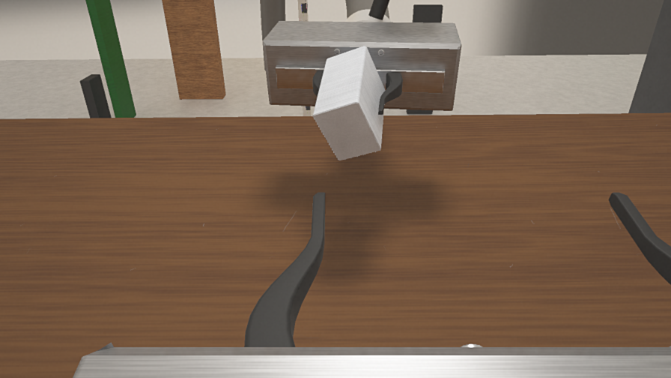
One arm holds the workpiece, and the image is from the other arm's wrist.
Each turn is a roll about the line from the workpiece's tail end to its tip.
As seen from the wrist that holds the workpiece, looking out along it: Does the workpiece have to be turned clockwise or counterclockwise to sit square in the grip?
Counterclockwise

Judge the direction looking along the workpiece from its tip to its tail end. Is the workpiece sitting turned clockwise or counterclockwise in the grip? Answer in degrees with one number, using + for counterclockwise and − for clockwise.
22
